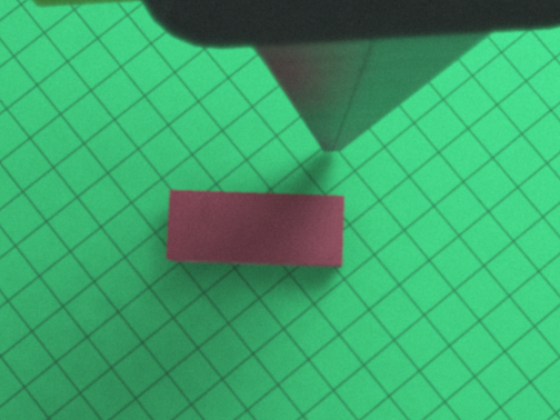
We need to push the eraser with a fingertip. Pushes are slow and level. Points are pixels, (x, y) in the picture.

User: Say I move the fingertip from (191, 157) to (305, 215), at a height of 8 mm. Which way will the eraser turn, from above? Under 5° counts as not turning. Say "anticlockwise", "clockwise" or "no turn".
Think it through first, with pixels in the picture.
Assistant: In the picture, it goes mostly right.
The center of mass is at (257, 229).
The push's line passes above the center of mass.
Pushing right, above the center of mass, turns it clockwise.
Answer: clockwise
